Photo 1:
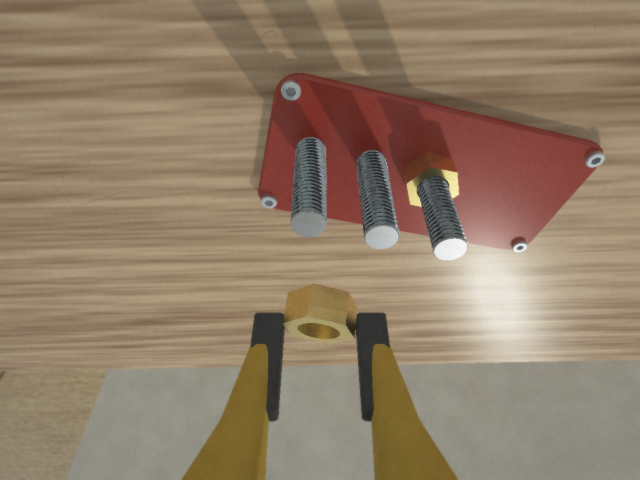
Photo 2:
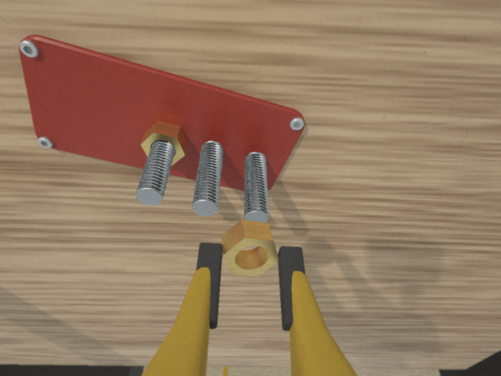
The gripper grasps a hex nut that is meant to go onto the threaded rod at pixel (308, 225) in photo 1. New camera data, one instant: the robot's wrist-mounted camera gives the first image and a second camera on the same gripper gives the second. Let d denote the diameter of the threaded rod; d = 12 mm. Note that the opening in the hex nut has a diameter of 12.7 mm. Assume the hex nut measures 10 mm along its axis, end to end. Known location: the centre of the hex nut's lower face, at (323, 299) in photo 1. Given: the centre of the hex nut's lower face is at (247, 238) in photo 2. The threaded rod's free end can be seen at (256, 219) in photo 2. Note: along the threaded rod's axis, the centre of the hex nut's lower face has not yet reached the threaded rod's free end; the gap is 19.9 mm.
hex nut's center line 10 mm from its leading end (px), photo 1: (318, 330)
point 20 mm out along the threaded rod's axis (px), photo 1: (307, 274)
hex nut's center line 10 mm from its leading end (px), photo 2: (251, 257)
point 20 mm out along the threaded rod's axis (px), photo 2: (256, 256)
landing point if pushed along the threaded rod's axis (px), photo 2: (248, 201)
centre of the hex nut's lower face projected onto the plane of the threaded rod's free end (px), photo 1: (323, 251)
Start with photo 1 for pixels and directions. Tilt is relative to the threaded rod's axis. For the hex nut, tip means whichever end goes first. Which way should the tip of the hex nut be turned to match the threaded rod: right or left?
Left
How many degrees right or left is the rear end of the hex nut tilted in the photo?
8° left.
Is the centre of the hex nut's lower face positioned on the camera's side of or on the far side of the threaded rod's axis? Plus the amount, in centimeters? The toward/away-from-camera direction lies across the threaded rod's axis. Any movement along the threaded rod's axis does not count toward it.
1.2 cm to the far side
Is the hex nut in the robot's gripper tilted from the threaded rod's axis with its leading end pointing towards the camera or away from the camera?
towards
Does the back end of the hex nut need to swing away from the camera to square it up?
No
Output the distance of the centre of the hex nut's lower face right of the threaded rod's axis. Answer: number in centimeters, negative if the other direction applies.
0.5
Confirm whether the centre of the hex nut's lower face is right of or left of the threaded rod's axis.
right
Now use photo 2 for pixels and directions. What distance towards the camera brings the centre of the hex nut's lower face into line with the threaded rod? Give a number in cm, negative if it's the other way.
-1.3
